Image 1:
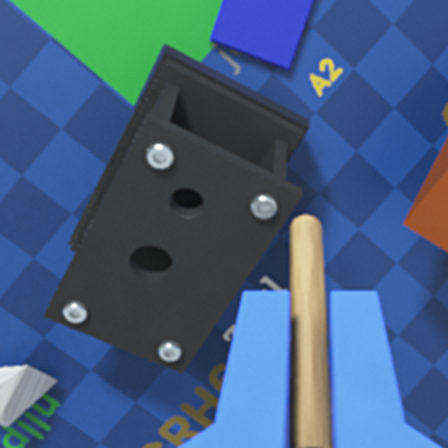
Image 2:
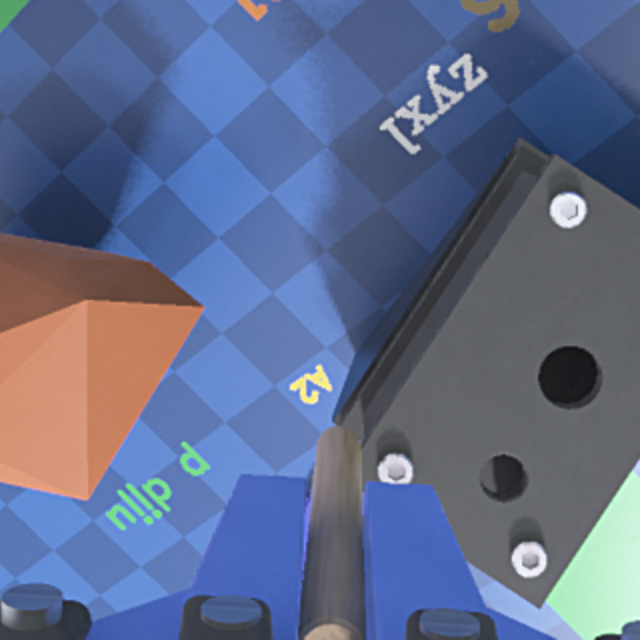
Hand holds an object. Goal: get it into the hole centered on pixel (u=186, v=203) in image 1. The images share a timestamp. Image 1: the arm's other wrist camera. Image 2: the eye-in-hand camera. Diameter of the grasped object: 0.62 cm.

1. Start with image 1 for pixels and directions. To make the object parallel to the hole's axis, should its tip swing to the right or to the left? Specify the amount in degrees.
Right, 1°
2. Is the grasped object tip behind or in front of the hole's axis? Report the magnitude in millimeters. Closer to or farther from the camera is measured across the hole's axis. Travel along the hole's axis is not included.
Behind, 1 mm
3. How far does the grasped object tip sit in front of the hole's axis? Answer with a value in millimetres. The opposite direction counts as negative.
-1
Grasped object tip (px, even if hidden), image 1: [306, 227]
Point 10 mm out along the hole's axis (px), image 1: [180, 231]
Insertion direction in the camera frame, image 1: [0.00, -0.59, 0.81]
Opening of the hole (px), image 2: [504, 477]
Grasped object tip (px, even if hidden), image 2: [338, 447]
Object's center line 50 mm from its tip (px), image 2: [332, 609]
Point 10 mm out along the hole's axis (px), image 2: [515, 503]
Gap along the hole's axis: 3 mm
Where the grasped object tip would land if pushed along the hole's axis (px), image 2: [338, 440]
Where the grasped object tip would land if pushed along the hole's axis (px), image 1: [306, 219]
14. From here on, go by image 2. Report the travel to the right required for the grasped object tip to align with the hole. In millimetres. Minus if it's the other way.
22
